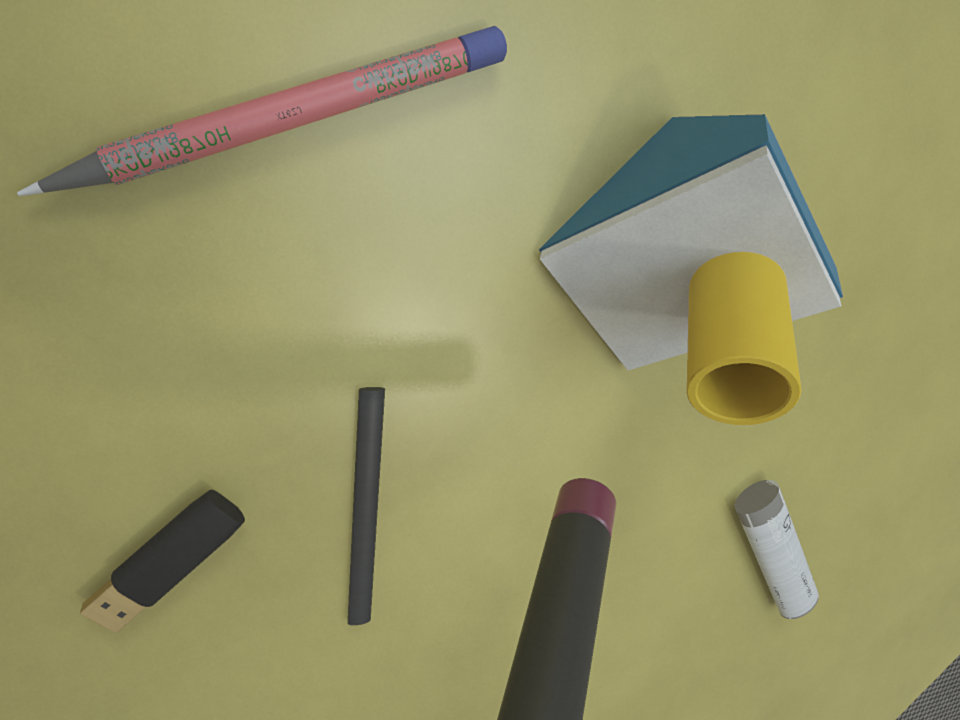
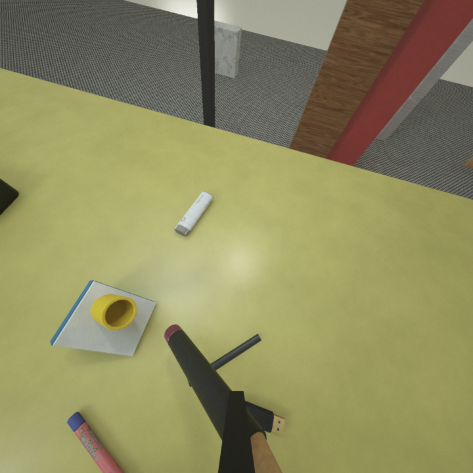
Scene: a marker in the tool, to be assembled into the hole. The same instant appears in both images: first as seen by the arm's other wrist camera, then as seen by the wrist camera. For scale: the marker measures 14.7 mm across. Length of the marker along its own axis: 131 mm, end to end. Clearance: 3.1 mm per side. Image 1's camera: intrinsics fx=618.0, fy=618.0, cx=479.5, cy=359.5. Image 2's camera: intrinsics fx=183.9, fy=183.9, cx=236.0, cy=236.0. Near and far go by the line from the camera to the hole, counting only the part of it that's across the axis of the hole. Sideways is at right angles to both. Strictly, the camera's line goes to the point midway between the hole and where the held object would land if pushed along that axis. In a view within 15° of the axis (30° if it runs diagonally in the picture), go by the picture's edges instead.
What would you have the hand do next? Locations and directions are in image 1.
Tilt the marker's back end 15.9 degrees further from the camera, pivoting on its leading end. Shift the marker 35.8 mm to the right and 15.5 mm nearer to the camera. Then slide it straight in.
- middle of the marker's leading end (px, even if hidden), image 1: (587, 497)
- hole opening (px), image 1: (742, 393)
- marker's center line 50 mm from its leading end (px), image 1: (548, 678)
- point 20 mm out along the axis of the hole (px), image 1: (745, 460)
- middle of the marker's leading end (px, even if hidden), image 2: (172, 332)
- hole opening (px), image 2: (120, 313)
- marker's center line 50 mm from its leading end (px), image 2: (195, 366)
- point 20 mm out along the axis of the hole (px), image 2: (128, 316)
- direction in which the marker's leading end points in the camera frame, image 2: [-0.58, -0.01, 0.82]
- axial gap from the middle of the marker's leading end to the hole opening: 24.8 mm
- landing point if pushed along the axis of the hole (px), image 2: (159, 327)
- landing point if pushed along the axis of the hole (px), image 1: (598, 421)
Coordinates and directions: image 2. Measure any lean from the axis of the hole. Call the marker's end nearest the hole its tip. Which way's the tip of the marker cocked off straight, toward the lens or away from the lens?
Away
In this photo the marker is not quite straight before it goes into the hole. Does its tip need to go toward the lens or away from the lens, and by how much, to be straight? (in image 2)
Toward the lens, 5.6°
